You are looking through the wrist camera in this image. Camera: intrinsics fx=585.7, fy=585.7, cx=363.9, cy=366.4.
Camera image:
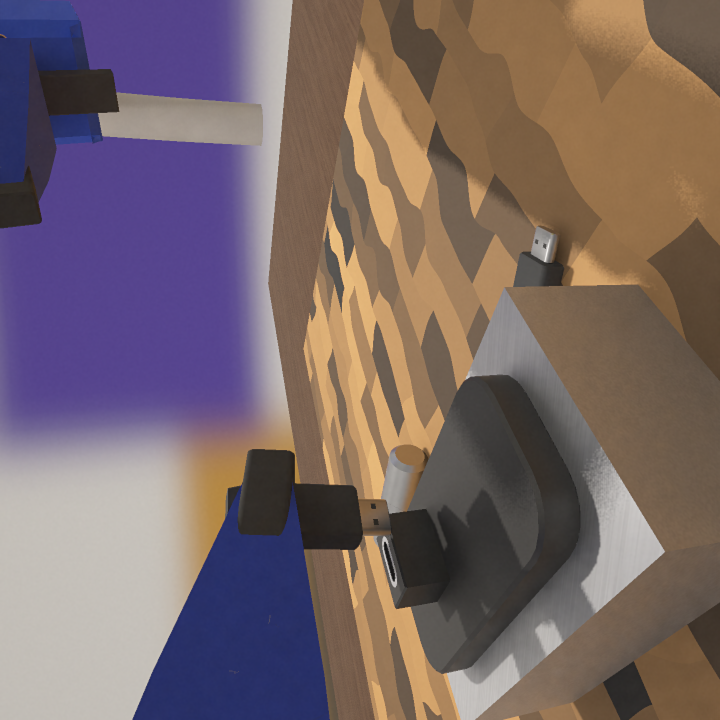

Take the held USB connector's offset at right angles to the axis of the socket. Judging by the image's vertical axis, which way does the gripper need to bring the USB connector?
Down

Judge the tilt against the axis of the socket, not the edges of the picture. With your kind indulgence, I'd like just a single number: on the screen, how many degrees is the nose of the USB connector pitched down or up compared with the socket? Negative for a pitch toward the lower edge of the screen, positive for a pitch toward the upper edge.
-8°

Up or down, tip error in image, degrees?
Down 8°

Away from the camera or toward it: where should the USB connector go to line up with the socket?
Away from it

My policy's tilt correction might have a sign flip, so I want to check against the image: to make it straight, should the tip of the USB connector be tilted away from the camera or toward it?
The tip should be tilted toward the camera.

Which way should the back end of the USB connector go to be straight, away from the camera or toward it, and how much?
Away from the camera, 4 degrees.
